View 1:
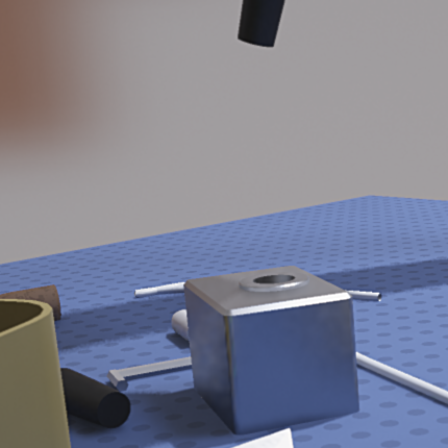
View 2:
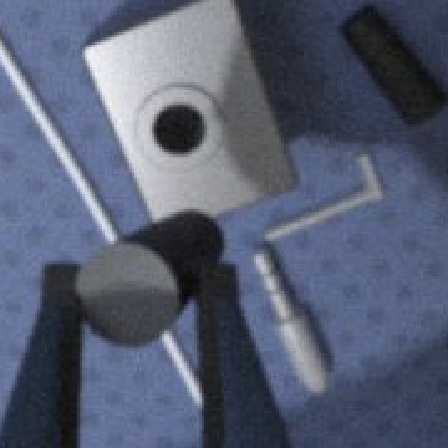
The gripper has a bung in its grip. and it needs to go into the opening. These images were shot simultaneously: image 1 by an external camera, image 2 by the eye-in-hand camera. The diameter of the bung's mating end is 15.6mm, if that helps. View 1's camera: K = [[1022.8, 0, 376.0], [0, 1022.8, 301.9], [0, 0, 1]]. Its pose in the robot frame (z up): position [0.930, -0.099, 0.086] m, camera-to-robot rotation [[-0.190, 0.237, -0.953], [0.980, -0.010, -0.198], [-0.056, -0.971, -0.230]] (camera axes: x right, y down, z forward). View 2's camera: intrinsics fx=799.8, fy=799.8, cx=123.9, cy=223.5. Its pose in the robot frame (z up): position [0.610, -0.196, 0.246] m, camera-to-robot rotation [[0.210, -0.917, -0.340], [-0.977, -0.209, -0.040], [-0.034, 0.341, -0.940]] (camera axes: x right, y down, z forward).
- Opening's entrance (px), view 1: (273, 279)
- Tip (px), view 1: (255, 42)
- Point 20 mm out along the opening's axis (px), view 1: (269, 228)
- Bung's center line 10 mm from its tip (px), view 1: (260, 15)
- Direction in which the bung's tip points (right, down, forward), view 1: [-0.23, 0.90, 0.37]
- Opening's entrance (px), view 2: (179, 129)
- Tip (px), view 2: (191, 242)
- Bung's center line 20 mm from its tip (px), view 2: (164, 264)
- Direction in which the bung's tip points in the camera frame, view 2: [0.32, -0.17, 0.93]
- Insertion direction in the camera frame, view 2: [0.03, -0.34, 0.94]
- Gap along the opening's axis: 89.4 mm
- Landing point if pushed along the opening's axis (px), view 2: (178, 137)
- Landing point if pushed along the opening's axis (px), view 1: (274, 277)
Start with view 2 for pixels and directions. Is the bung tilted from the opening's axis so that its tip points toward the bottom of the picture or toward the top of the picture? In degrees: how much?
9° down
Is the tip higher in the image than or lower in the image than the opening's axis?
Lower
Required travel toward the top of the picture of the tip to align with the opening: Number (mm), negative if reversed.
2.4
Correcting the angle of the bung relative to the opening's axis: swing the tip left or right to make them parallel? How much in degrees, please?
17° left
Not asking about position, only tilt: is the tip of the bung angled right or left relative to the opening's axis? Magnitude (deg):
17° right
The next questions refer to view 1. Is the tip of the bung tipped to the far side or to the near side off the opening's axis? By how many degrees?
11° to the far side
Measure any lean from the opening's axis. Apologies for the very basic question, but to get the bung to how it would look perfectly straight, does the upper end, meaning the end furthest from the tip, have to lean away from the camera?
Yes
